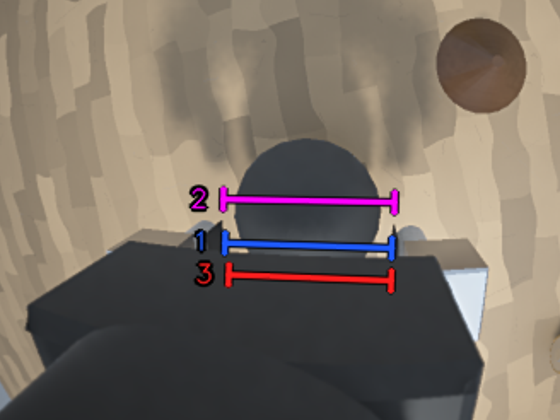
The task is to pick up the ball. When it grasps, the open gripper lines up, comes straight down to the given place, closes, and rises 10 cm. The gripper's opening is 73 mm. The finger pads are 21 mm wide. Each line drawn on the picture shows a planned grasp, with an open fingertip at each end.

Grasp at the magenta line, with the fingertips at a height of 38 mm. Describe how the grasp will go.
It's held firmly, and lifts cleanly.
